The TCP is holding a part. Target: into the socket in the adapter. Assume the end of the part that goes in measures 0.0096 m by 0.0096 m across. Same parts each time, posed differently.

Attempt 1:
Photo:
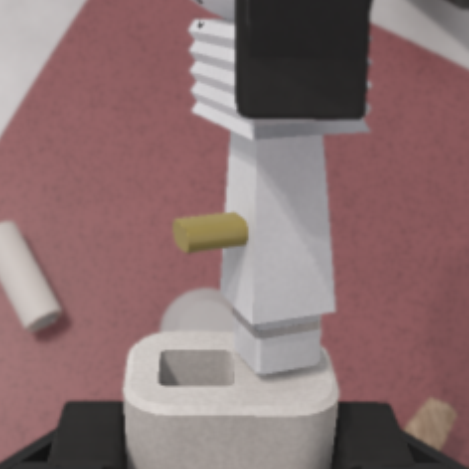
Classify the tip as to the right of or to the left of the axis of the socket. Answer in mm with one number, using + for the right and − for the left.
11

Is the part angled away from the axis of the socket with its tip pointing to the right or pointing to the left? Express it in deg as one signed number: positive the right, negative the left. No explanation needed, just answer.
3

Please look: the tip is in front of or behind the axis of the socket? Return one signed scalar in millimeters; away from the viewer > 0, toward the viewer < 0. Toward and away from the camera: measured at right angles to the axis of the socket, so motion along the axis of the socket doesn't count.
1

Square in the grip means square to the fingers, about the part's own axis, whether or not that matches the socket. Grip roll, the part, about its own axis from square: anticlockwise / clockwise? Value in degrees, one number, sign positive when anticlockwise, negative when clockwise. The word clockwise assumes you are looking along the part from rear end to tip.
18
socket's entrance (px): (196, 367)

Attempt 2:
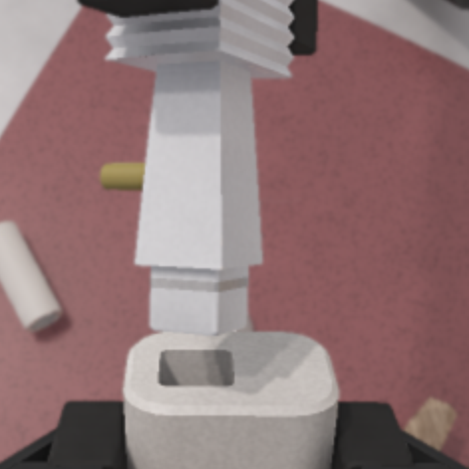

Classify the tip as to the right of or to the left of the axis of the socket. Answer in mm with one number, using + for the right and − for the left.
0

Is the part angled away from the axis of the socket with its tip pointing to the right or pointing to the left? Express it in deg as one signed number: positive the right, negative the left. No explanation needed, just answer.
-1

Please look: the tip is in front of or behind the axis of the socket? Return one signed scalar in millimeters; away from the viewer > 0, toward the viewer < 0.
-7
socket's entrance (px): (196, 367)

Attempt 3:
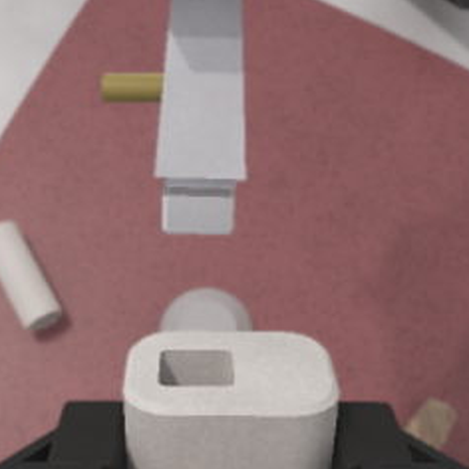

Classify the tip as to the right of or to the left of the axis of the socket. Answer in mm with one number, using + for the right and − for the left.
0

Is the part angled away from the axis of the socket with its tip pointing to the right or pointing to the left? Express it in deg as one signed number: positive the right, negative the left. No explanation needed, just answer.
-2

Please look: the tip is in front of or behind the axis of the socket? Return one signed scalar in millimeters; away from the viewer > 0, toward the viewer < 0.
10
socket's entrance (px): (196, 367)

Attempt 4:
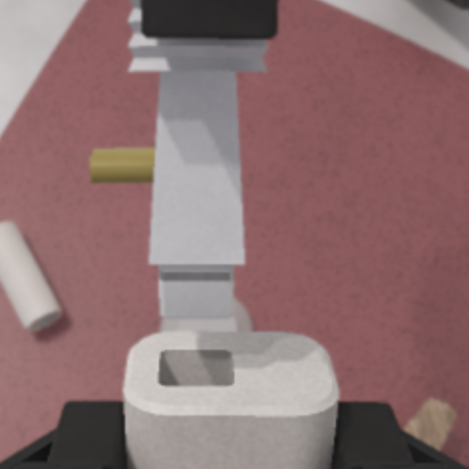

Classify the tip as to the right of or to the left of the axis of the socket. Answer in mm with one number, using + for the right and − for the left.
0

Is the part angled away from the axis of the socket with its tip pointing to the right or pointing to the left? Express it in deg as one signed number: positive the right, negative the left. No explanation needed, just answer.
0

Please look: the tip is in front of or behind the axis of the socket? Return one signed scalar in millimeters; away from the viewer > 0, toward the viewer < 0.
0
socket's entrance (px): (196, 367)
